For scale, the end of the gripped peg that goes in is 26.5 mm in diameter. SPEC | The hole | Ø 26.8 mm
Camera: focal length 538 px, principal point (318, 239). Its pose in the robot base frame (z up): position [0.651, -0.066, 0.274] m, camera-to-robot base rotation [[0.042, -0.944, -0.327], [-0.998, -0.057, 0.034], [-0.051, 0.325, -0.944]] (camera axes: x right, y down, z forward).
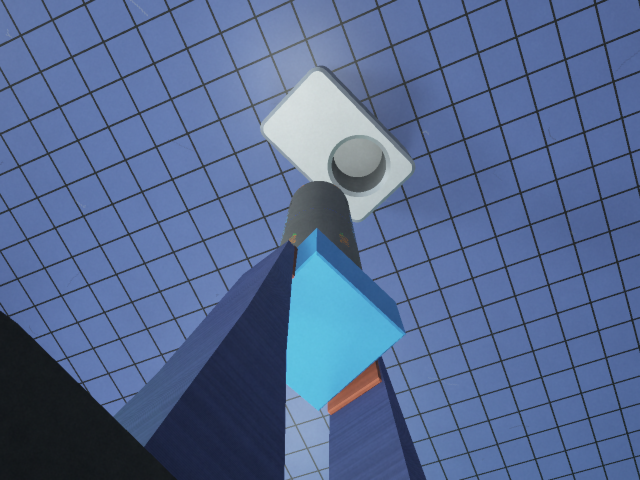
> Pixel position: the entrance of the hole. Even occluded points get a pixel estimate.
(358, 166)

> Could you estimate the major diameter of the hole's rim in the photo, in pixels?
55

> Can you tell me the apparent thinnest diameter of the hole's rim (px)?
54

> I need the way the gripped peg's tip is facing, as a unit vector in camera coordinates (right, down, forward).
[0.00, -0.29, 0.96]

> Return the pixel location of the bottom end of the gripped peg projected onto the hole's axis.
(360, 180)

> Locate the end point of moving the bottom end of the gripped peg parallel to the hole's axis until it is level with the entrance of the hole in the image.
(322, 193)

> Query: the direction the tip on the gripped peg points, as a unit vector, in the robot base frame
[-0.04, 0.05, -1.00]

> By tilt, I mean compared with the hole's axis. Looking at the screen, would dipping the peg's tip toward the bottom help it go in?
No

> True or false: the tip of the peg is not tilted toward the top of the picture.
True

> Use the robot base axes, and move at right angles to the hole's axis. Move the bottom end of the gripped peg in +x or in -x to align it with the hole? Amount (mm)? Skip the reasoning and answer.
14.3 mm +x

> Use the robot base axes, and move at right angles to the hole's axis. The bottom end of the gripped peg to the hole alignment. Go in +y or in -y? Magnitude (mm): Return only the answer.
17.2 mm -y

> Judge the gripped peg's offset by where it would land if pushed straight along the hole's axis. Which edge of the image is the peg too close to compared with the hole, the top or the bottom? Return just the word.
bottom

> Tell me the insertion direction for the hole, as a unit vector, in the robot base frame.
[0.00, 0.00, -1.00]
